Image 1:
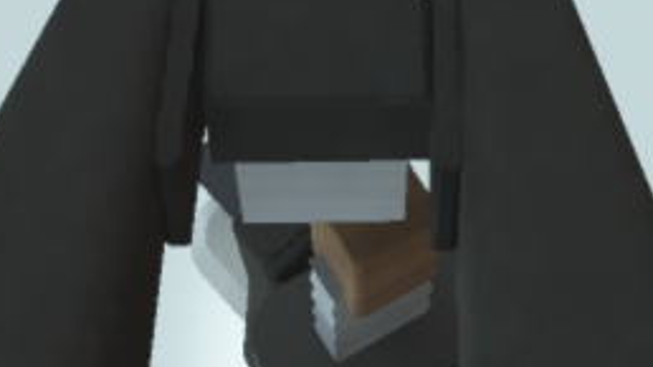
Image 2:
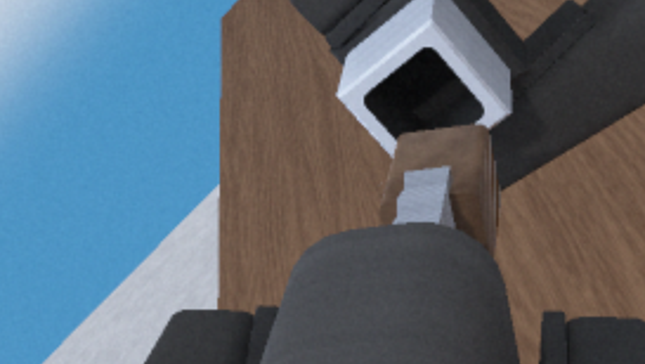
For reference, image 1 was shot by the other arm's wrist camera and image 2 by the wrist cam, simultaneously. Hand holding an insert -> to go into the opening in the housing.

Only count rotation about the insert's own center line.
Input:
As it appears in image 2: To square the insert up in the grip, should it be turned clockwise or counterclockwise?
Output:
Clockwise
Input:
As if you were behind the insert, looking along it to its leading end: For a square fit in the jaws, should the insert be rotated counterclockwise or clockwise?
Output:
Clockwise
